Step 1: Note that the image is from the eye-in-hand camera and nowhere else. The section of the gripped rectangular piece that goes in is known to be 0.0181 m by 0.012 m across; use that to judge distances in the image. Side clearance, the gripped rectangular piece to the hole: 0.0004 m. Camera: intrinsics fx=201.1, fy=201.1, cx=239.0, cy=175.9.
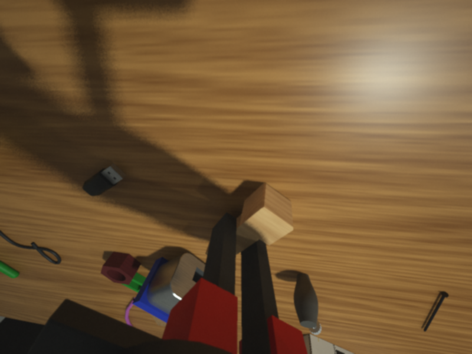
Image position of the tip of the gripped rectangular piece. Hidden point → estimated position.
[215, 253]
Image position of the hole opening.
[201, 278]
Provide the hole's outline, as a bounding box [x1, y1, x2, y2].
[192, 266, 210, 290]
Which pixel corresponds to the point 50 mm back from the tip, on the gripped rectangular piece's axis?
[251, 225]
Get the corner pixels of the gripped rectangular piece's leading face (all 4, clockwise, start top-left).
[209, 243], [224, 252], [221, 262], [206, 253]
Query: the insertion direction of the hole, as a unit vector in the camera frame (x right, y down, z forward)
[-0.74, 0.48, 0.46]
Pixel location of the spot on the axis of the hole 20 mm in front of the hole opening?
[216, 273]
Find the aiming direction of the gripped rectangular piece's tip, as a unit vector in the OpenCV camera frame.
[-0.59, 0.61, 0.53]
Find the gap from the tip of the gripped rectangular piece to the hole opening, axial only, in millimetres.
34.6 mm
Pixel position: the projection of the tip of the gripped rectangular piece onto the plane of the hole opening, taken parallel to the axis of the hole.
[189, 264]
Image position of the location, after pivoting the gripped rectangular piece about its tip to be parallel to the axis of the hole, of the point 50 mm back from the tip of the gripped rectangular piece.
[262, 232]
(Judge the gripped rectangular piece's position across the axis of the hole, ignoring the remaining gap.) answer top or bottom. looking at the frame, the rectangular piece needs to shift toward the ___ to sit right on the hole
bottom
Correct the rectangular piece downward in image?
Yes
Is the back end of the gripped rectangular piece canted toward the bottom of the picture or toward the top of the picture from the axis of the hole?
up
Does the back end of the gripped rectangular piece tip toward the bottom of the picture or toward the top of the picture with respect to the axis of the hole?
up
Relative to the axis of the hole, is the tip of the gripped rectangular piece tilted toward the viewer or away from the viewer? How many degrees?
away, 9°
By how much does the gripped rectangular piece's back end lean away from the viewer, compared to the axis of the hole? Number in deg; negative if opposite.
-9
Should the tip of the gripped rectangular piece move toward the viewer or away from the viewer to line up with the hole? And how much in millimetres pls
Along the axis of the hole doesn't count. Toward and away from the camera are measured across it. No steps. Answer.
away, 9.0 mm
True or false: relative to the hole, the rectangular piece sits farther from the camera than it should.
False
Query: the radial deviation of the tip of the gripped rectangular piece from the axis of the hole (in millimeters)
17.8 mm
